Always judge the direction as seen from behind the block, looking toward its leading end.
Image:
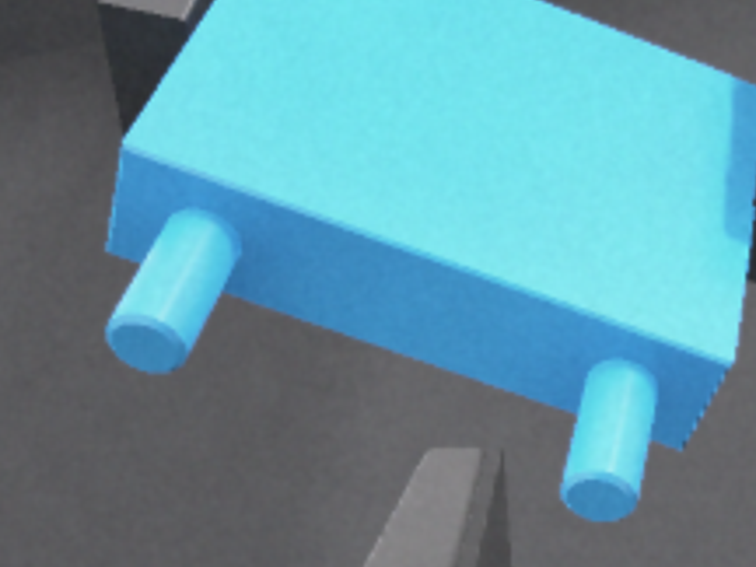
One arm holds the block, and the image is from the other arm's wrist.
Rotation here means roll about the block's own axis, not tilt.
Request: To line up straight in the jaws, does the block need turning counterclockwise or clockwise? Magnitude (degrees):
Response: Clockwise, 11°
